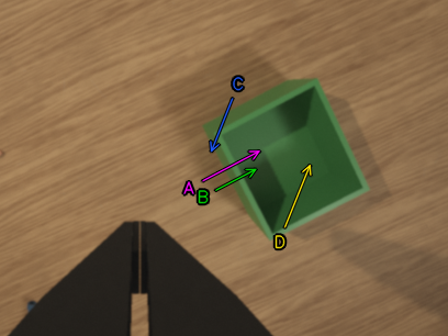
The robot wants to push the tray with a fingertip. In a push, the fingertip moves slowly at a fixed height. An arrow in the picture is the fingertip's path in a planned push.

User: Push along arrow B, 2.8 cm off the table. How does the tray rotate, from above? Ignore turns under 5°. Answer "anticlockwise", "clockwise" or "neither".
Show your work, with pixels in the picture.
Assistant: The push goes from (215, 190) to (255, 169).
In the picture, it goes mostly right.
The center of mass is at (277, 154). Projected to the push's height, it's at (281, 156).
The push's line passes through the center of mass.
Pushing right, through the center of mass, slides it with almost no turn.
Answer: neither
